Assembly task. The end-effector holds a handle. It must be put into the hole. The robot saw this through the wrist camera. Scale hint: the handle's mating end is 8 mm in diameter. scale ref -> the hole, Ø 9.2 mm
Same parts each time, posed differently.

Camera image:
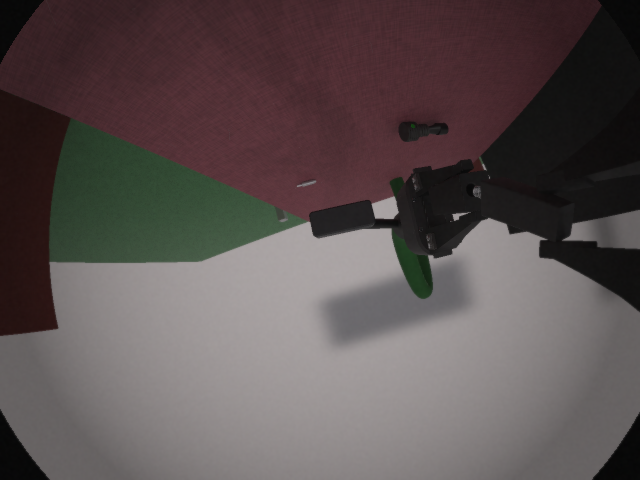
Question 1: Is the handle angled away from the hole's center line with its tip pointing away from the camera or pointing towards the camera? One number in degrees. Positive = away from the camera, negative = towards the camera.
-2.4
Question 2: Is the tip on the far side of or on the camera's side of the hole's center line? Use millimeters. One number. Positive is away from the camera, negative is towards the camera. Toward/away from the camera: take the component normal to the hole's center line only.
-3.3
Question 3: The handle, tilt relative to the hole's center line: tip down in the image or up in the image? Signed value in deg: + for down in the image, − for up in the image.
-17.8
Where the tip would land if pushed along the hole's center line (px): (469, 193)

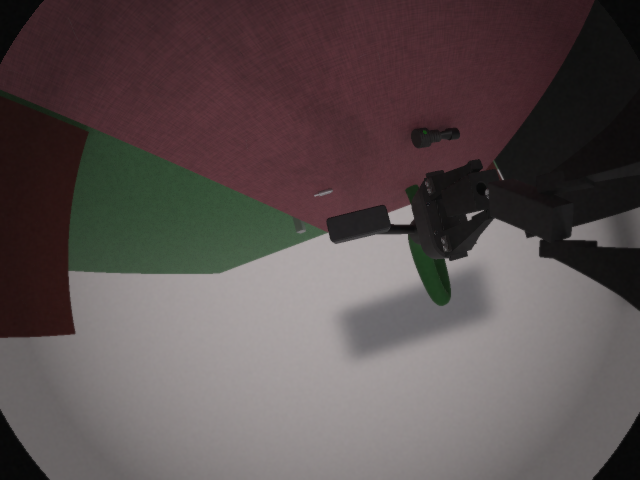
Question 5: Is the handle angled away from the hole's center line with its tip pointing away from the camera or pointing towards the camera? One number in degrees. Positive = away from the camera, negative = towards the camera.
6.7
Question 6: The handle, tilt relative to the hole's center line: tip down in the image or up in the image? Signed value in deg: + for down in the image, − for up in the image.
-18.1
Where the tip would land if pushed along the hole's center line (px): (482, 195)

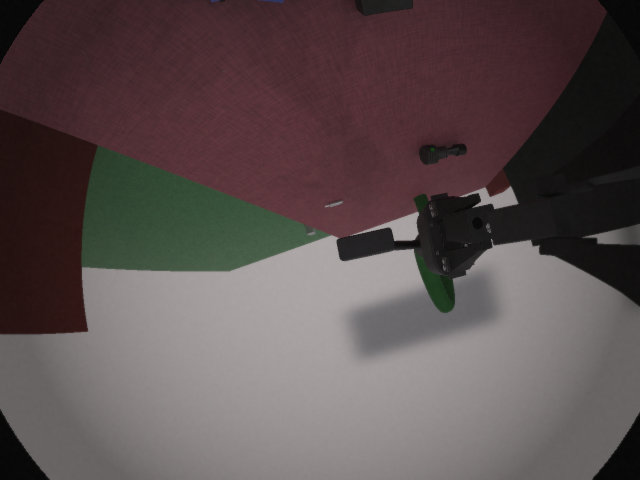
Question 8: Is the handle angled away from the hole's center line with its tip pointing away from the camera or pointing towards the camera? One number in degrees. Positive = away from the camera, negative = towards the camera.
-1.4
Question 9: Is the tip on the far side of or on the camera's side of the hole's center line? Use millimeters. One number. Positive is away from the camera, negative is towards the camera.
-2.5
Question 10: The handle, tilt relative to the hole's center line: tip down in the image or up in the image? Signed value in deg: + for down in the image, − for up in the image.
2.6
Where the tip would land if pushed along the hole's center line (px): (475, 228)

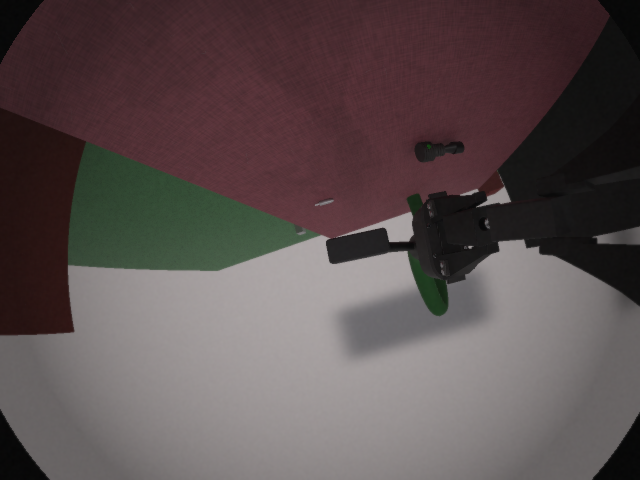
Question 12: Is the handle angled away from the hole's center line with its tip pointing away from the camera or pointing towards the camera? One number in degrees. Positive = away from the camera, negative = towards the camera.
0.0
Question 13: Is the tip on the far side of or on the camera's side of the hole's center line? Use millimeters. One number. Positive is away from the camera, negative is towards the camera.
0.0
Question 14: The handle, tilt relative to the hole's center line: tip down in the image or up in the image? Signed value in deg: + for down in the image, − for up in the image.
0.0
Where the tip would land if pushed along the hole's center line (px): (484, 223)

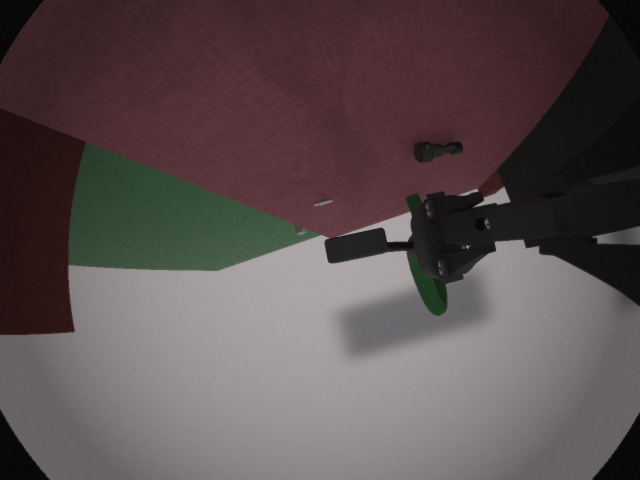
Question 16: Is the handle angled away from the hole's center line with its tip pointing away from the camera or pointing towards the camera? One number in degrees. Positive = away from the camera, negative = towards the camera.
0.0
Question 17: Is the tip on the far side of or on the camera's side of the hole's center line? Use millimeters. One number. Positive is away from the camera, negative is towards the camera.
1.8
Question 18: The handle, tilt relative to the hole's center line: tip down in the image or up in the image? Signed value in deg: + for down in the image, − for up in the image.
0.0
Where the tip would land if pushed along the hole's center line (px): (483, 223)

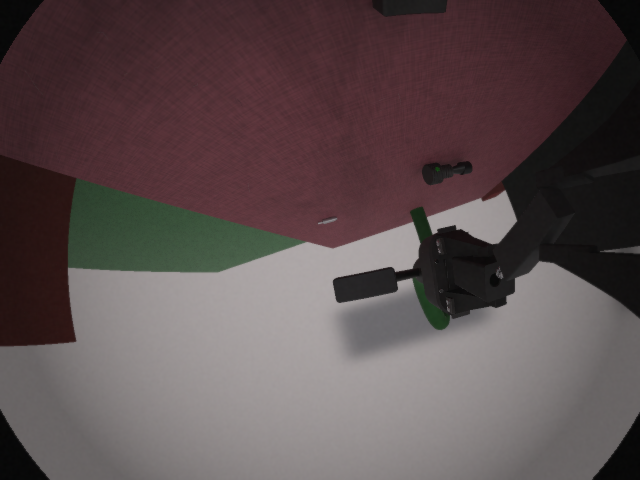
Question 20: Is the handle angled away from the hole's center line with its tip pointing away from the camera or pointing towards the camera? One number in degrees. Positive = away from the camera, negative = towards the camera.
15.9
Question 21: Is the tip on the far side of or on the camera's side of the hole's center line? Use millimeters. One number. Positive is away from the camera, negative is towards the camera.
-4.7
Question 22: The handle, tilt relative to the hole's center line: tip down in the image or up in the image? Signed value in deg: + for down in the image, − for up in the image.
30.1
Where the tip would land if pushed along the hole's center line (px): (492, 271)

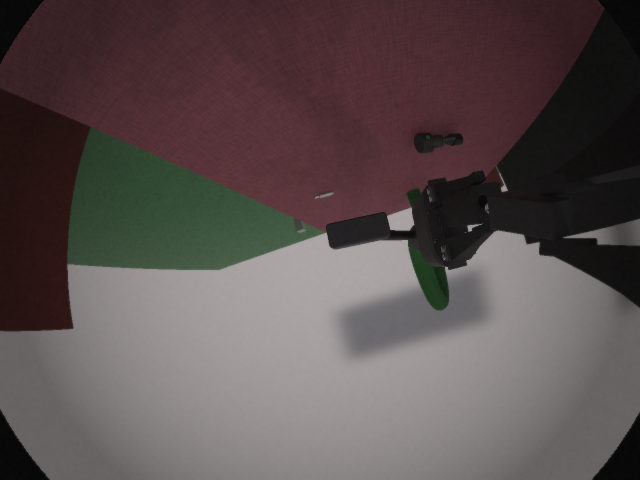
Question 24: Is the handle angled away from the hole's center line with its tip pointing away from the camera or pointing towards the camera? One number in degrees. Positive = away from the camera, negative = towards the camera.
2.5
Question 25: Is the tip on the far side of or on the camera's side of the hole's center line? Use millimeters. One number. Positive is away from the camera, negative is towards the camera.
-1.4
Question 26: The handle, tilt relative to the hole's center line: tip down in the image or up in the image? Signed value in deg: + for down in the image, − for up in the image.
-9.3
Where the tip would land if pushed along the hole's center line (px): (484, 209)

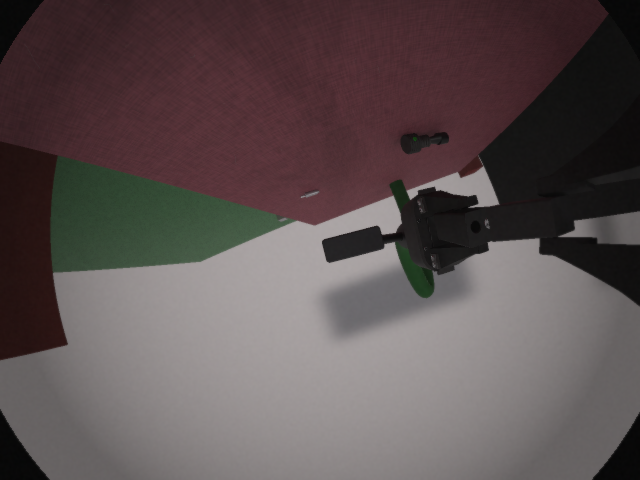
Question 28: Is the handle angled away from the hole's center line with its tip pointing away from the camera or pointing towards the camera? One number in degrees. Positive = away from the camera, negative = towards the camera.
5.5
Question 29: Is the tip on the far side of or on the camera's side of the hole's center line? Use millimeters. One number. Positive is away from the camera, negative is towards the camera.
-3.3
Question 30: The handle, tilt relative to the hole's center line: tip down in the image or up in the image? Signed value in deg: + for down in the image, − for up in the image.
4.6
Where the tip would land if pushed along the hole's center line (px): (473, 222)
